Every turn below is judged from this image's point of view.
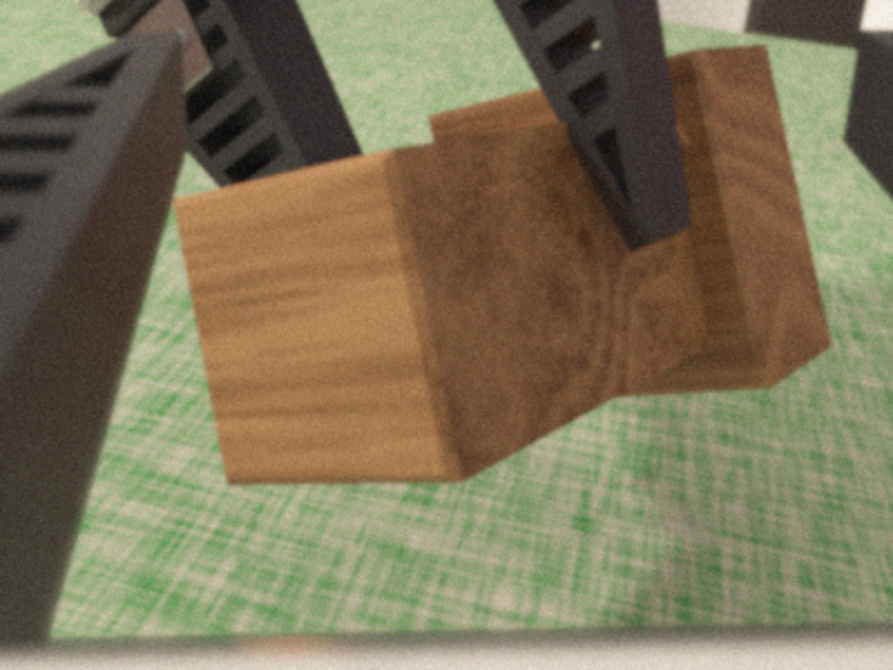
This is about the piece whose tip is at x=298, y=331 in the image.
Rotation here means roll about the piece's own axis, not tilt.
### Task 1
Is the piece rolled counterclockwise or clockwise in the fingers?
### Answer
clockwise

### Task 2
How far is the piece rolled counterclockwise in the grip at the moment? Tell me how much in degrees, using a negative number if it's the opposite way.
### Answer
-17
